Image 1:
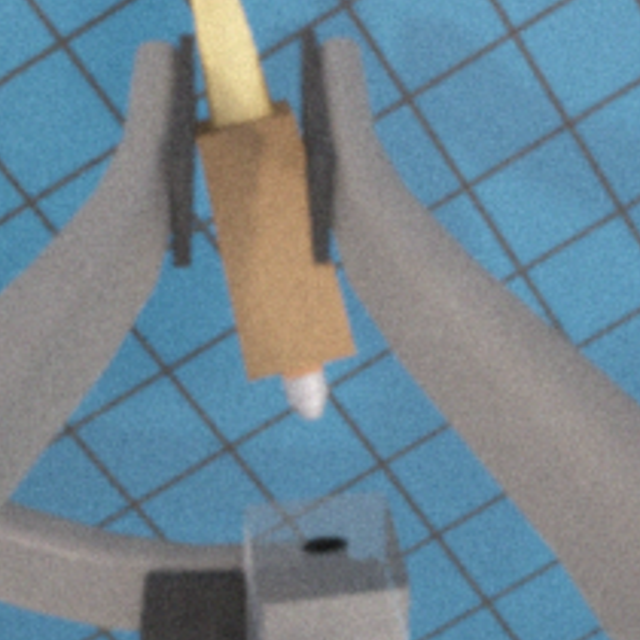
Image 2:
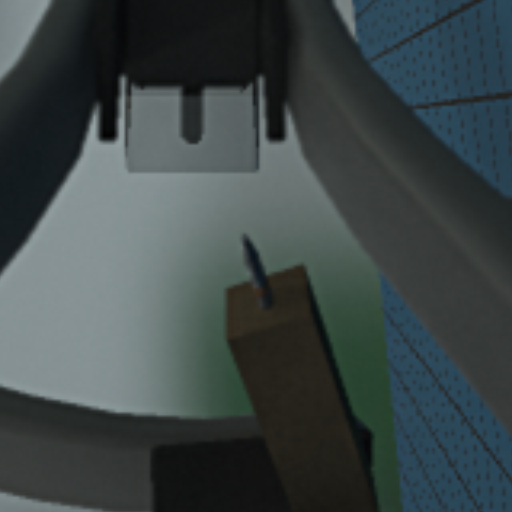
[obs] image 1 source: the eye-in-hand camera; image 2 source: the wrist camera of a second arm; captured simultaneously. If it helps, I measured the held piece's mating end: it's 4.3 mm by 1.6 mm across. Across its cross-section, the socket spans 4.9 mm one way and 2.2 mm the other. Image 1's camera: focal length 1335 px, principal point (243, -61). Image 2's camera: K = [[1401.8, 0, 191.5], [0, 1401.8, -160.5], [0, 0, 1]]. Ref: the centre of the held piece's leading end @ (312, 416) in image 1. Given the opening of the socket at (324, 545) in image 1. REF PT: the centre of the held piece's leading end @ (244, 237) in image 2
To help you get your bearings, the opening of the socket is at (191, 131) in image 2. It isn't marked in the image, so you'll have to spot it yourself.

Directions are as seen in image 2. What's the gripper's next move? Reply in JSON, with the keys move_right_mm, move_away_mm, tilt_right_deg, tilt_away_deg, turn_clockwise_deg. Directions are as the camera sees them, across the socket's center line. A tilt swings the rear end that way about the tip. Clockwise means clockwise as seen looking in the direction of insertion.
{"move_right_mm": -5.3, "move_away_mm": 0.3, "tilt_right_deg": -19, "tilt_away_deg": 10, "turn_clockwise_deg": -1}
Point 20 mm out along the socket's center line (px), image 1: (326, 393)
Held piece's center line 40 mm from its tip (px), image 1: (224, 42)
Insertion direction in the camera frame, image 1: [0.02, 0.92, 0.40]
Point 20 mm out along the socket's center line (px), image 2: (191, 299)
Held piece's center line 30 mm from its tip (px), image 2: (335, 493)
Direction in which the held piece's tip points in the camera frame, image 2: [-0.32, -0.94, -0.14]
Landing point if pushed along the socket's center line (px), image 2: (245, 133)
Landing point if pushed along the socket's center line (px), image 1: (312, 505)
